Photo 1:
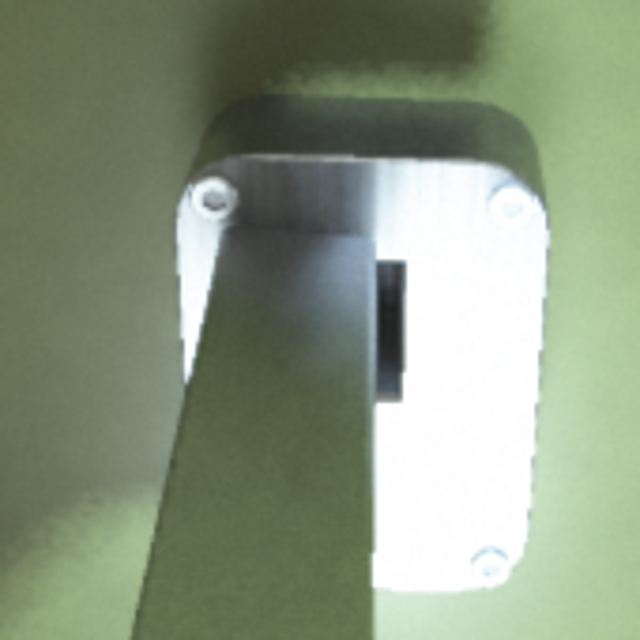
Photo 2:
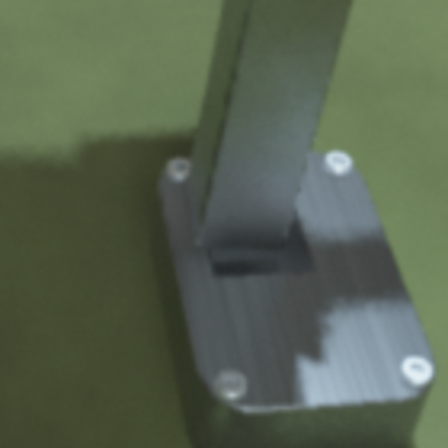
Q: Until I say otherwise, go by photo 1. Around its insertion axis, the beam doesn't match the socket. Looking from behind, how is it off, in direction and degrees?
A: Clockwise by 4°

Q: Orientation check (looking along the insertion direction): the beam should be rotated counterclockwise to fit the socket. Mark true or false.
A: True

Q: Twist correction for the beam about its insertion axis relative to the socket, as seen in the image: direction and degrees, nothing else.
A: counterclockwise 4°

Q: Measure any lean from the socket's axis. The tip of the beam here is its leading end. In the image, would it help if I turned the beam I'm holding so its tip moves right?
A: Yes

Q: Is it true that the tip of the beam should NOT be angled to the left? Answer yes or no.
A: yes

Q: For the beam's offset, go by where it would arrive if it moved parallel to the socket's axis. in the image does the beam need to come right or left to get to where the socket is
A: right

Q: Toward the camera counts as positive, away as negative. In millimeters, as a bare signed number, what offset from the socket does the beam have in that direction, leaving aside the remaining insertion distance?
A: 5
